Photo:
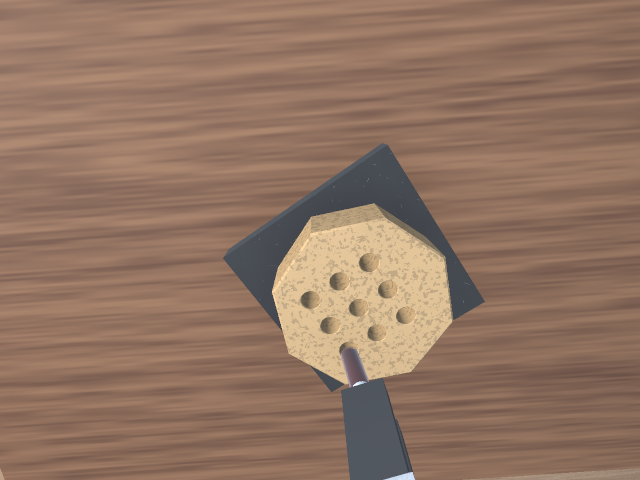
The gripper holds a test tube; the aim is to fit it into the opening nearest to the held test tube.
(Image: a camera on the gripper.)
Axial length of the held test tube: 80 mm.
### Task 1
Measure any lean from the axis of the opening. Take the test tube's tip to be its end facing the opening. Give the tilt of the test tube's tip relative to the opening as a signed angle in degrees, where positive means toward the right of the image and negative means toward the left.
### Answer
-5°
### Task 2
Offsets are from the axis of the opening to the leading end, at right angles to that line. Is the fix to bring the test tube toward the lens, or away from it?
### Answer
Away from the lens, 3.2 mm.
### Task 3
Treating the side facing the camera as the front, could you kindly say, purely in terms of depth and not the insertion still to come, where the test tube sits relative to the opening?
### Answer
In front of it
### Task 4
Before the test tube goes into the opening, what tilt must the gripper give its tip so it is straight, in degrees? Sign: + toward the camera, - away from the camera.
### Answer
+7°
